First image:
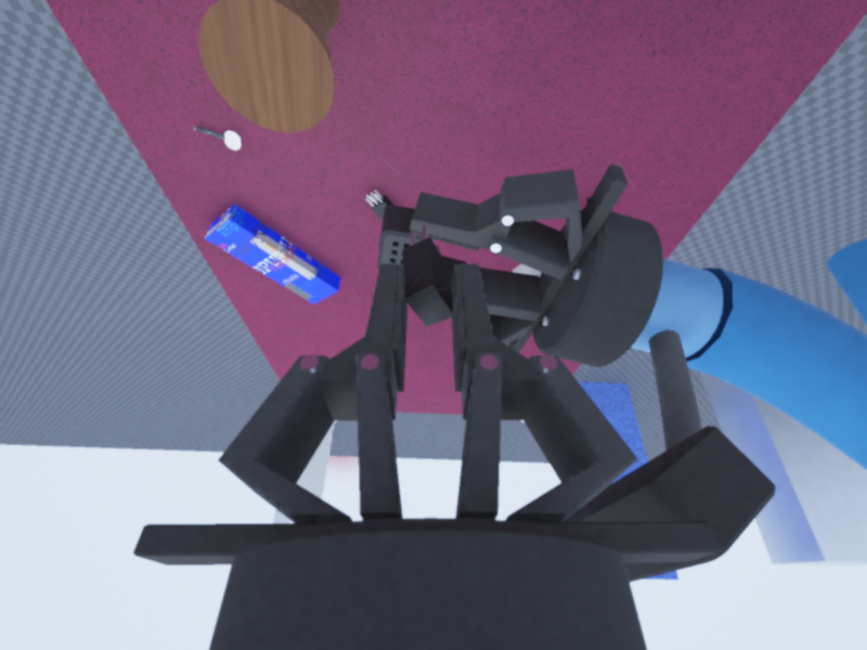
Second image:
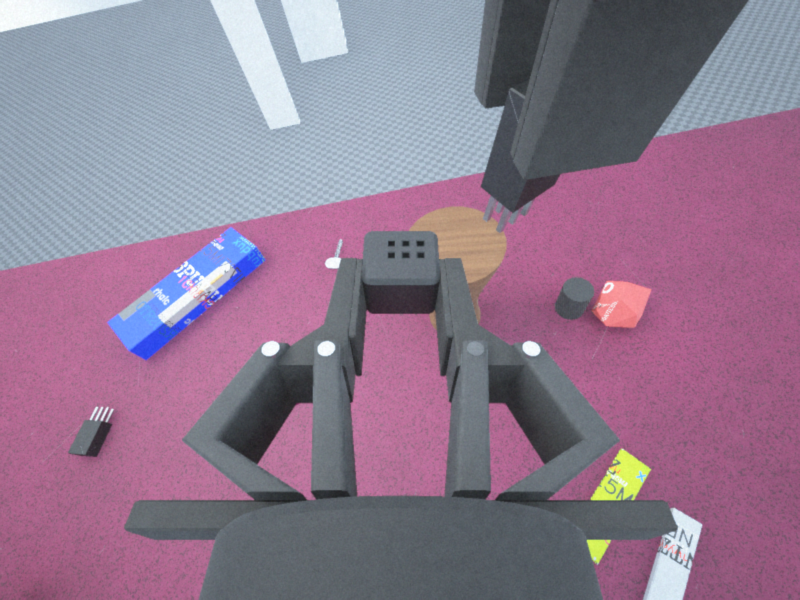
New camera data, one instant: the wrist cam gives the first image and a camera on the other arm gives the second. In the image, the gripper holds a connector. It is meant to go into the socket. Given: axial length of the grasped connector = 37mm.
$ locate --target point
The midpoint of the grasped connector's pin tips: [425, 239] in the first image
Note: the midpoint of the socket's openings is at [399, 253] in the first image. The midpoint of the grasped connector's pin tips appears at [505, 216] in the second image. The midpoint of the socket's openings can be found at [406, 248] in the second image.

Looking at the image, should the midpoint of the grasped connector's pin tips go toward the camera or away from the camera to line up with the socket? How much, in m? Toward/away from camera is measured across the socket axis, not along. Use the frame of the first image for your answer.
Away, 0.0265 m

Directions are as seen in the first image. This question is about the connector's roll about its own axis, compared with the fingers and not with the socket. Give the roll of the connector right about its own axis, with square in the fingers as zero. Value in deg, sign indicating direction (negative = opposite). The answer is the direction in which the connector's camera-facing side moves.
-27

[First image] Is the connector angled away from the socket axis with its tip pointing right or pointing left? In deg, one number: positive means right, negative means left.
-2

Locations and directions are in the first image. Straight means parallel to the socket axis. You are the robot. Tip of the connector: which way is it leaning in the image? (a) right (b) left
b

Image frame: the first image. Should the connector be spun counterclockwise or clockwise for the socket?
Clockwise

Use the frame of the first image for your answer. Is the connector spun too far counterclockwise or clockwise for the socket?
Counterclockwise

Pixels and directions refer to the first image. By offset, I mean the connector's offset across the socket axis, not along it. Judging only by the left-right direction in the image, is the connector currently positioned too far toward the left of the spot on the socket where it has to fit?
No

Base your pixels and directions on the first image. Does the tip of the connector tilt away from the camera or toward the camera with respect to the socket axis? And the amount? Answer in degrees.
Away, 2 degrees

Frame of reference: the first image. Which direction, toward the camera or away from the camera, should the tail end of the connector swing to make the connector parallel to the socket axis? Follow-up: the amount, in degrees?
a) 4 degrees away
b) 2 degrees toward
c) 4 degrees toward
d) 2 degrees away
d
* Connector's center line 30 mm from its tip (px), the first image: [429, 293]
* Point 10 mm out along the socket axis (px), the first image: [399, 267]
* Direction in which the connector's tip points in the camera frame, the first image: [-0.06, -0.75, 0.66]
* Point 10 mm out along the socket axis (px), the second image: [406, 229]
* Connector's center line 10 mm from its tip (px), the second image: [516, 190]
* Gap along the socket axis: 0.0228 m
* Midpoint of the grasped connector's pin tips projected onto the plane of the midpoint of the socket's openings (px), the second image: [488, 264]
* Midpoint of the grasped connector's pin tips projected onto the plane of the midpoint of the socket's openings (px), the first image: [424, 206]
